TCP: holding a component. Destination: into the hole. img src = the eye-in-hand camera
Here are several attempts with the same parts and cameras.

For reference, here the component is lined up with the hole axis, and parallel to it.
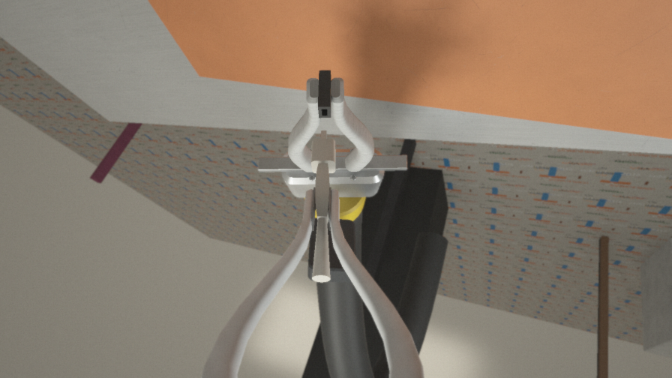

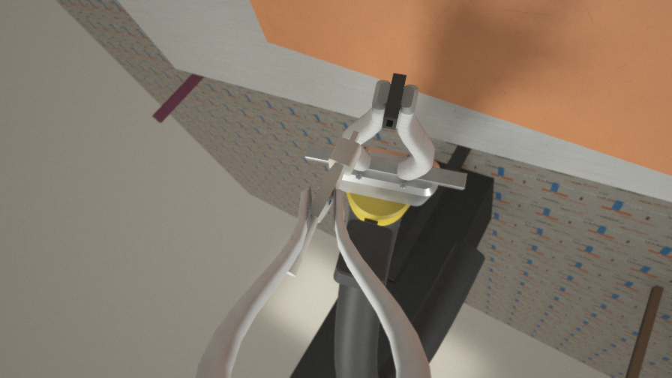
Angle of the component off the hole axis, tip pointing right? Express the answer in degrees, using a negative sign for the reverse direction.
11
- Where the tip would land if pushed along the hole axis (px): x=357, y=131

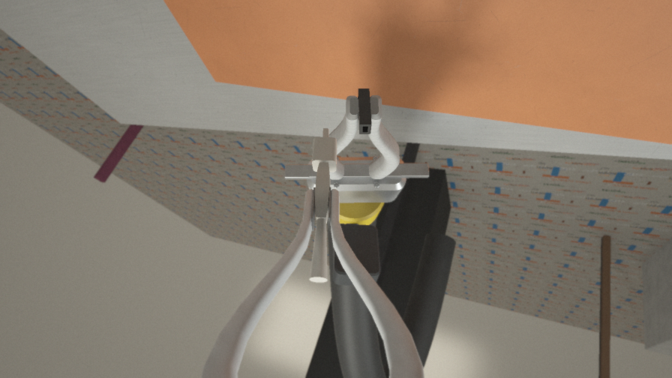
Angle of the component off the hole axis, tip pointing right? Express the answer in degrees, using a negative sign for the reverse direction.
2
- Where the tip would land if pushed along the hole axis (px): x=326, y=111

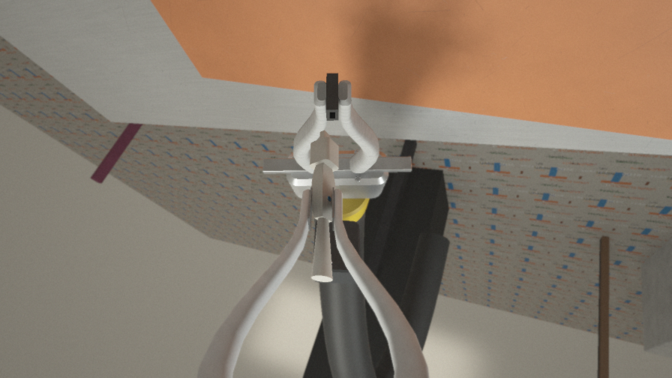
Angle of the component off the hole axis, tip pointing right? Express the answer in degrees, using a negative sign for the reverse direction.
0
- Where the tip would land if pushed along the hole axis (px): x=325, y=113

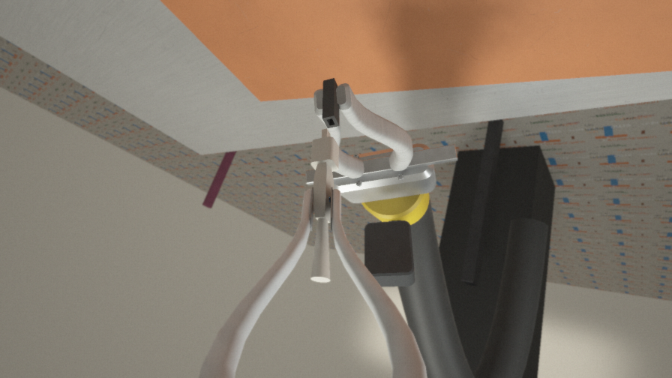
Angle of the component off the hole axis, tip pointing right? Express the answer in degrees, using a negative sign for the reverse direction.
1
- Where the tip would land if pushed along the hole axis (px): x=326, y=119

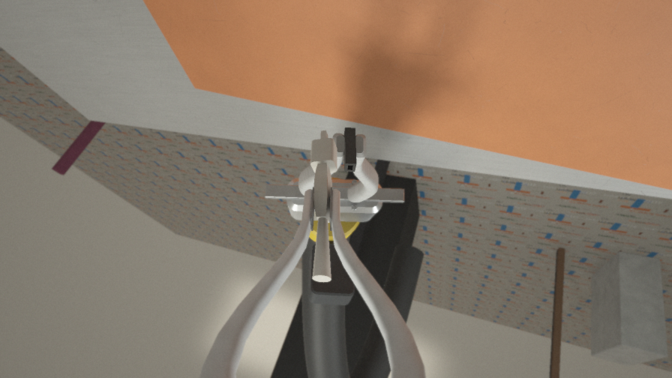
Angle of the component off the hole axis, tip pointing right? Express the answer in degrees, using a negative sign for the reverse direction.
0
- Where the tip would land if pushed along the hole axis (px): x=324, y=132

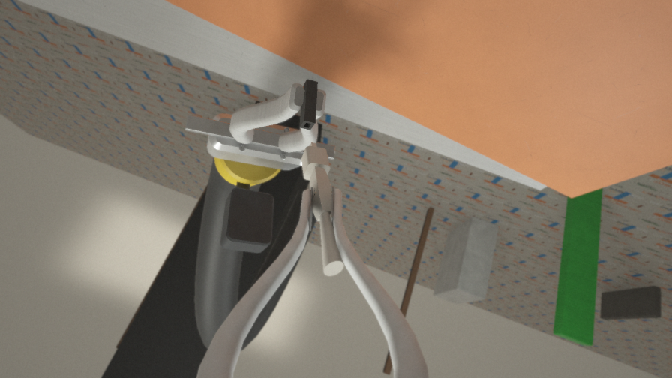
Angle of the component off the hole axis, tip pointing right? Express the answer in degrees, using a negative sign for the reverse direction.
-8
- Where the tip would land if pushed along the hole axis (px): x=313, y=122

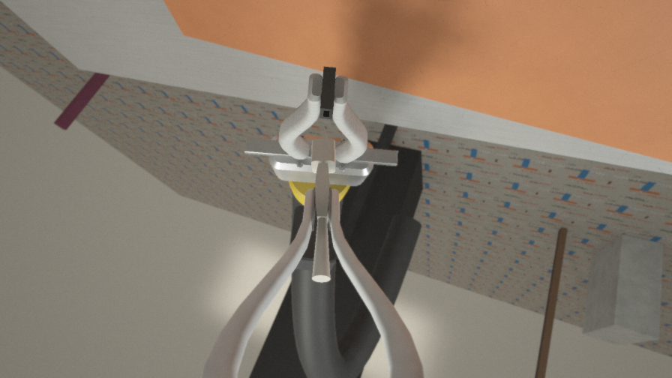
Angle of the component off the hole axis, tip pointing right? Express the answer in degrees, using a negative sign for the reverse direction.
-3
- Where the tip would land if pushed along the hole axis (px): x=325, y=120
